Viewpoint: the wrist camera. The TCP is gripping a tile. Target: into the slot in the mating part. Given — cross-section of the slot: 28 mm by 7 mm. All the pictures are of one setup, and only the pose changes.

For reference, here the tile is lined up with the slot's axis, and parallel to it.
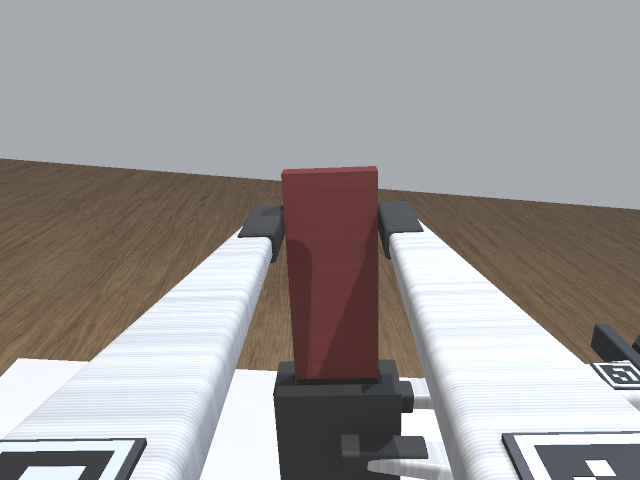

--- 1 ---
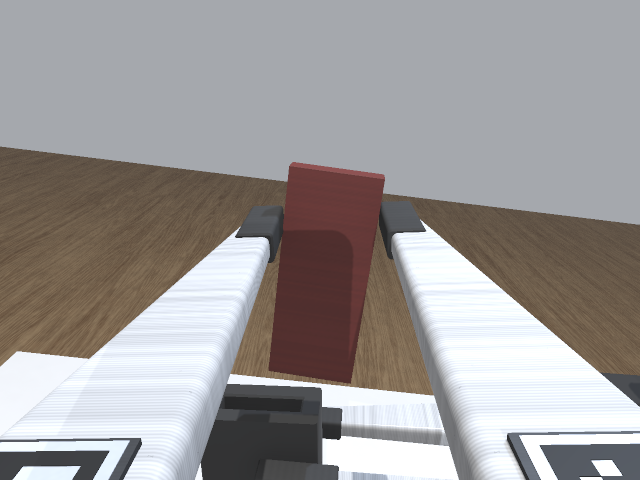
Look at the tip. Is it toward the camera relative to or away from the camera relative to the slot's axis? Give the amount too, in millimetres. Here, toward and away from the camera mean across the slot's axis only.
3.9 mm toward

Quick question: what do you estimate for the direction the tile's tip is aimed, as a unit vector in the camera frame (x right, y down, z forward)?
[-0.12, 0.94, 0.33]

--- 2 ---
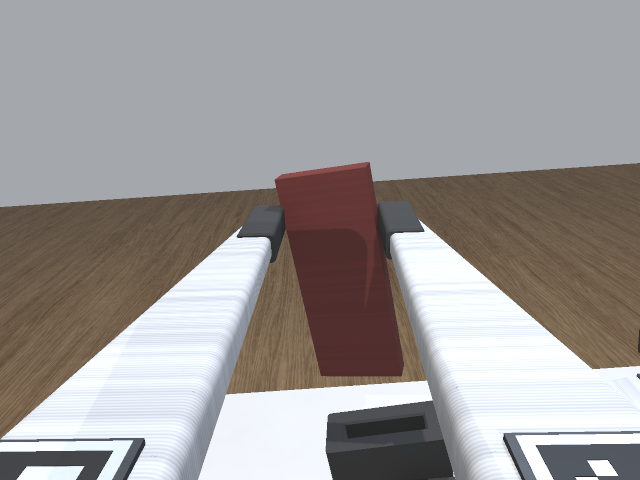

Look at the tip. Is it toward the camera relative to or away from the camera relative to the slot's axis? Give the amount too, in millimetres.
0.6 mm toward

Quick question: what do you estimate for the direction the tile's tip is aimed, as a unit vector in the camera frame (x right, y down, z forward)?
[0.20, 0.93, 0.32]

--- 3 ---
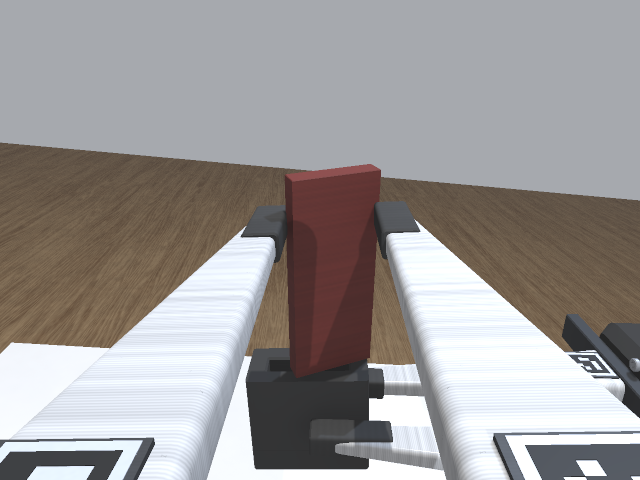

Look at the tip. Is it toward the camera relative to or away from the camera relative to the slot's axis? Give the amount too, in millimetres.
0.5 mm toward

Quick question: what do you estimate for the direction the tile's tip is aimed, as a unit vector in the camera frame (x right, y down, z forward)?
[0.00, 0.90, 0.44]

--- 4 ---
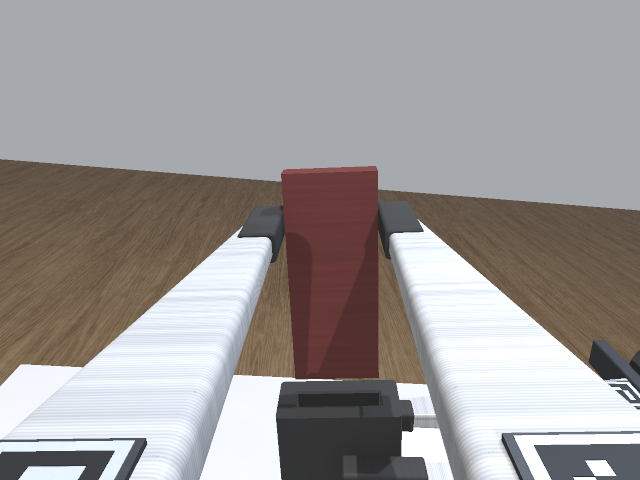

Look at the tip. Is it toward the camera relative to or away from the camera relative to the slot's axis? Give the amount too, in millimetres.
0.1 mm toward

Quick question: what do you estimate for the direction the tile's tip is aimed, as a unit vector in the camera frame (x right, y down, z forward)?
[0.04, 0.94, 0.33]

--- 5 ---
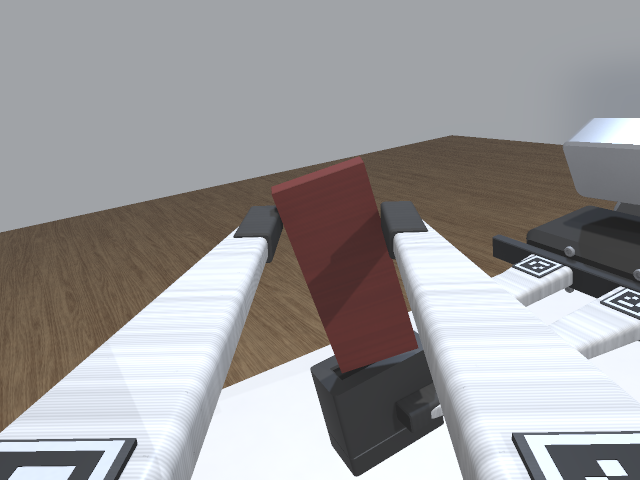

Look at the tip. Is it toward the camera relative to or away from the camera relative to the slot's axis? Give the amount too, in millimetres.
5.9 mm toward

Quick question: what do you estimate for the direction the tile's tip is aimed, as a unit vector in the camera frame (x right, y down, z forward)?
[0.31, 0.85, 0.43]

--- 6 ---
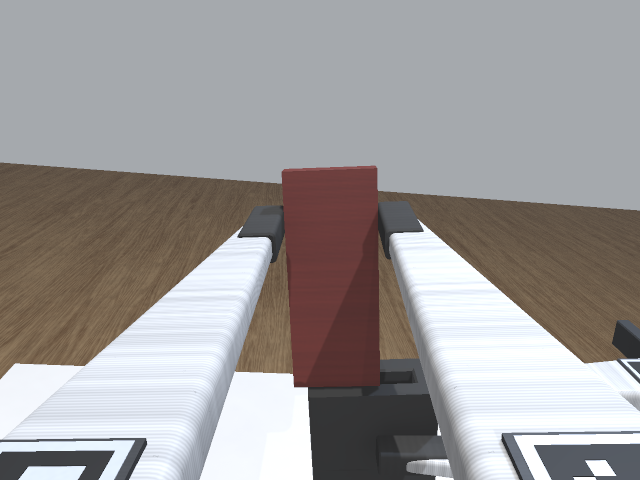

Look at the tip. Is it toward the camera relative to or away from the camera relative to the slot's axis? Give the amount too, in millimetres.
3.3 mm toward

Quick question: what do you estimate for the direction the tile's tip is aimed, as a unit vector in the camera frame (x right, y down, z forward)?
[0.04, 0.97, 0.23]

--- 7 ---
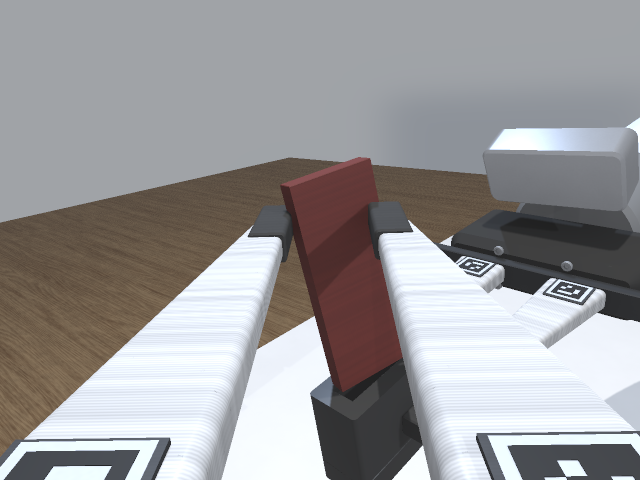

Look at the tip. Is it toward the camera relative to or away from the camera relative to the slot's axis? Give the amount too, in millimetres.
0.1 mm toward

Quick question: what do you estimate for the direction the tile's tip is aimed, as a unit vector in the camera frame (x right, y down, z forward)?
[0.23, 0.92, 0.33]
